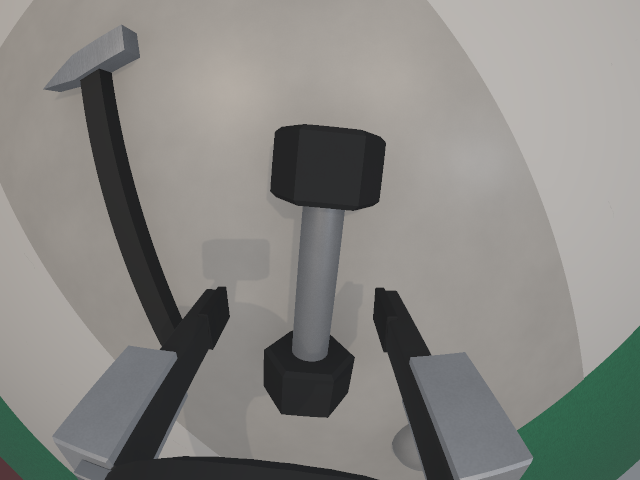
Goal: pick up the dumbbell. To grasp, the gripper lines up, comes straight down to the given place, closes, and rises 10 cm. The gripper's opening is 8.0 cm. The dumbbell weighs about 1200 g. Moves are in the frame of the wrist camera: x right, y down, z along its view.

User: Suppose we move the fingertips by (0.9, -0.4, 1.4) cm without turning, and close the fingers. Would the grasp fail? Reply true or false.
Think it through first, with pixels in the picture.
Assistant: Open fingertips: (248, 290) and (384, 291)
Their height above the table: 3.6 cm
Way in: clear.
The fingers overlap it by 0.3 cm from their tips.
They meet a corner or a slope.
That's too steep for friction to hold.
Answer: true

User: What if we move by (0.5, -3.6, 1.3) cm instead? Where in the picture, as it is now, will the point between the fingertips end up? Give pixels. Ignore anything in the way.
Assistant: (310, 237)

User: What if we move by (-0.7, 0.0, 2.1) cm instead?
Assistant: (290, 296)

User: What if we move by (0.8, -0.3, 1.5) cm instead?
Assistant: (315, 293)

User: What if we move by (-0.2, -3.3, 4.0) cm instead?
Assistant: (300, 243)

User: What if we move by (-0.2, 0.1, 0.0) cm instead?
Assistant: (297, 306)

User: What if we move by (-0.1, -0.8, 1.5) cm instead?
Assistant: (300, 285)

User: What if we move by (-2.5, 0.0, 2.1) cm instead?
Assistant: (261, 296)
